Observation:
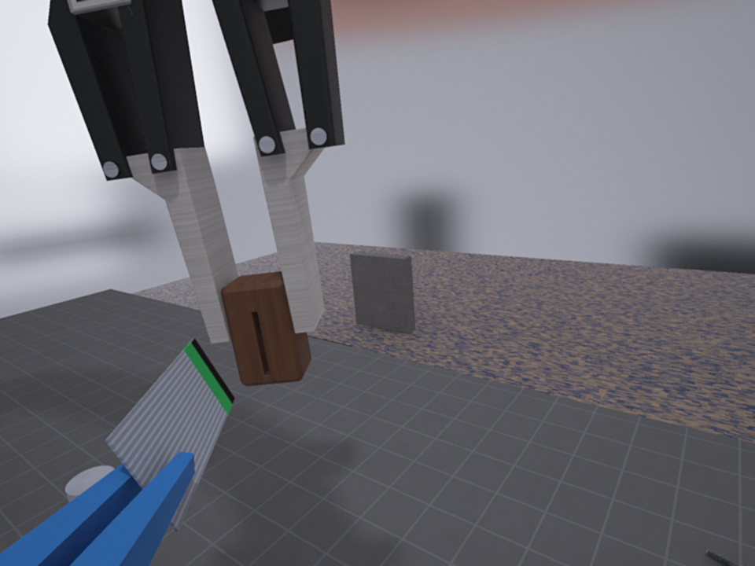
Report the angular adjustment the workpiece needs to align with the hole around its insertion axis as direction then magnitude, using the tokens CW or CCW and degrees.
CW 19.9
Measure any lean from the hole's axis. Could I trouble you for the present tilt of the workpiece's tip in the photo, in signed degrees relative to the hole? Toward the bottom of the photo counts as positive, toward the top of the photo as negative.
+2.9°
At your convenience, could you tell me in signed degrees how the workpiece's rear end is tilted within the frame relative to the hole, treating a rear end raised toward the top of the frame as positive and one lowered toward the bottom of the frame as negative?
+2.9°
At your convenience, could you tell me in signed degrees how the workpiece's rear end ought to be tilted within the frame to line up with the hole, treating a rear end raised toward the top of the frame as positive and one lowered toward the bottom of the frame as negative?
-2.9°
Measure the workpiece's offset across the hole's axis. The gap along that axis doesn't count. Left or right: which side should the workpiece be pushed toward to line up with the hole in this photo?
right
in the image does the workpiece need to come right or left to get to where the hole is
right
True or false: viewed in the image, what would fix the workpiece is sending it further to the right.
True
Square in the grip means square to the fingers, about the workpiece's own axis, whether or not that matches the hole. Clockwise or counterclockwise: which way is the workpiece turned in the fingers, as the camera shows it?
counterclockwise
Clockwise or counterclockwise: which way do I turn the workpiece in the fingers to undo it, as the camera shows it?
clockwise
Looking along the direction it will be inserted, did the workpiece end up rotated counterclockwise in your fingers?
Yes
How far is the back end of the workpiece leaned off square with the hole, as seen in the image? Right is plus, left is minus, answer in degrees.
9.9°
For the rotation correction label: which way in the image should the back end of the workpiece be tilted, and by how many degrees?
Left, 9.9°
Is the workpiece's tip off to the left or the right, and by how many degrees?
The left, 9.9°
